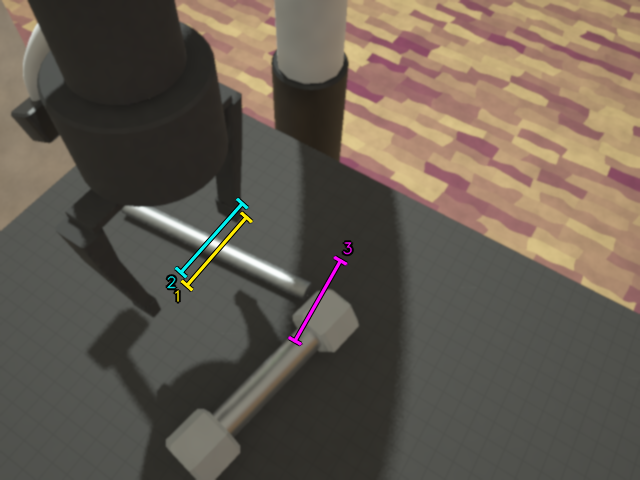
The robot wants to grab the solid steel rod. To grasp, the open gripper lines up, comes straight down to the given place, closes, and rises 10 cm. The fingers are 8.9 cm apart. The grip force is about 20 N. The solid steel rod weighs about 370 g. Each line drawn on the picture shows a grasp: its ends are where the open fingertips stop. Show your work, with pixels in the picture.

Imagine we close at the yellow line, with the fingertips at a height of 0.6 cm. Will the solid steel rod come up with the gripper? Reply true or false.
Open fingertips: [186, 285] and [246, 217]
Way in: clear.
The fingers overlap it by 1.2 cm from their tips.
Width at the pads: 1.8 cm
Once gripped, the pads press on it head-on.
Weight: about 370 g
Center of mass: [213, 246], 0.4 cm horizontally from the middle of where it's gripped
The pads can hold that.
Answer: true
